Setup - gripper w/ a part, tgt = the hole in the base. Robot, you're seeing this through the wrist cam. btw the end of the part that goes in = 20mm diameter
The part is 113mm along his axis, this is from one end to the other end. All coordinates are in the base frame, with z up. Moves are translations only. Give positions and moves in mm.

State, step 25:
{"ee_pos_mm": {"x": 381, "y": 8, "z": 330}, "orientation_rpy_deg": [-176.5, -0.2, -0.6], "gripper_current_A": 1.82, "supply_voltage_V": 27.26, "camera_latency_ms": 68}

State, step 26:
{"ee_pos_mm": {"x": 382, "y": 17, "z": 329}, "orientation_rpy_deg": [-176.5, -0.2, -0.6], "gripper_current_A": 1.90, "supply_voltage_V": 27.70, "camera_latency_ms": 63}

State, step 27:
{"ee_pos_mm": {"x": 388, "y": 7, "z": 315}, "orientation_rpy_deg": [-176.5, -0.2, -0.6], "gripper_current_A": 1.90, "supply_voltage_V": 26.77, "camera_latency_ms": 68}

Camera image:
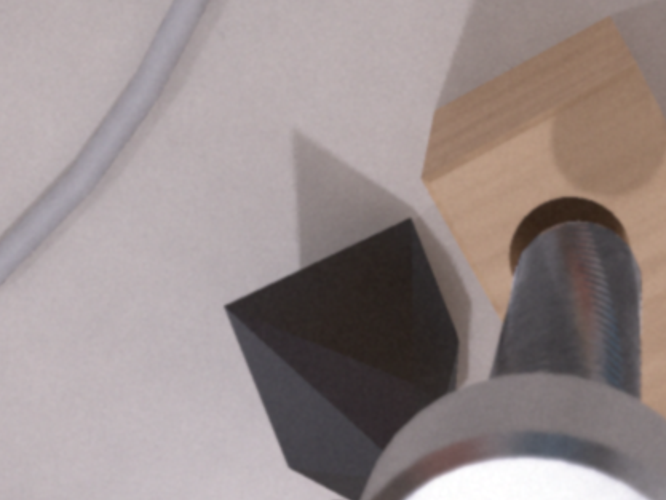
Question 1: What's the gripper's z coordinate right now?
315
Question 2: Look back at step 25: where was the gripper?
{"x": 381, "y": 8, "z": 330}
